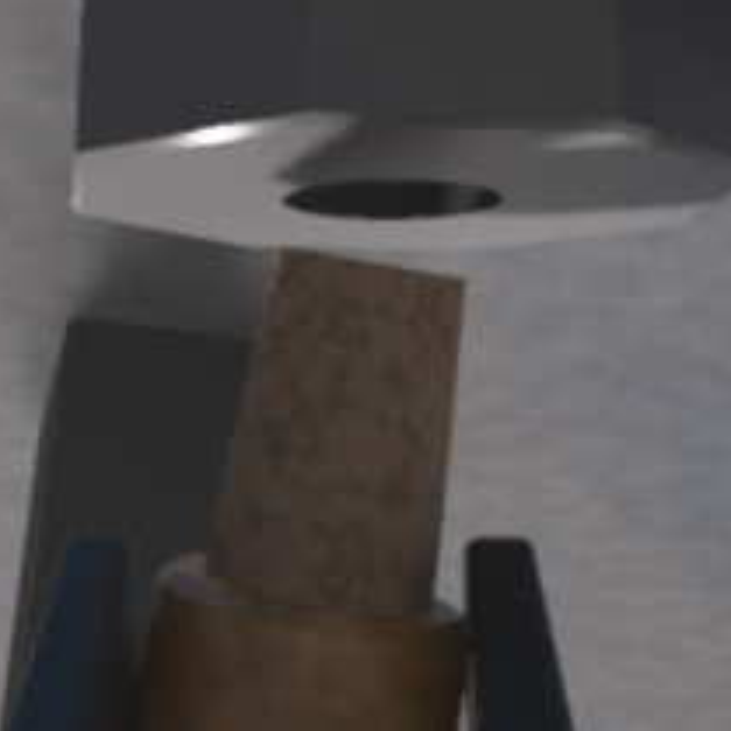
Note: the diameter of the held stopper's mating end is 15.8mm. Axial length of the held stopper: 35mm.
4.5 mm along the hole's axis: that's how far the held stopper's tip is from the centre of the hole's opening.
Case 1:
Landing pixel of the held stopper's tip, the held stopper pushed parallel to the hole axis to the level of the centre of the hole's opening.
[371, 199]

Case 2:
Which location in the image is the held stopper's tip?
[371, 262]

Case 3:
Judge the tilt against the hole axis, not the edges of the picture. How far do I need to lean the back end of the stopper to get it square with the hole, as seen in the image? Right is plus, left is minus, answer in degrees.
10°

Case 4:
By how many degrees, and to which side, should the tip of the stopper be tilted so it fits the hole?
10° to the left

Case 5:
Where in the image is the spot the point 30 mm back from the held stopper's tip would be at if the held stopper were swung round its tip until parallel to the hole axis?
[376, 722]

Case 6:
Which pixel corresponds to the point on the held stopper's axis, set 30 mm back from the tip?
[298, 706]

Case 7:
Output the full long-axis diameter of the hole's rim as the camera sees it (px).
221 px

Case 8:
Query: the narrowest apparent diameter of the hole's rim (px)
40 px

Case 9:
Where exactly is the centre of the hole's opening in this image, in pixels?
[392, 200]

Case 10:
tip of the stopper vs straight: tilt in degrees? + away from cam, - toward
-8°

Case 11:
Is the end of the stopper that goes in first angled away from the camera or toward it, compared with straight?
toward

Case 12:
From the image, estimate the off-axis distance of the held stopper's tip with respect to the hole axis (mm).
2 mm
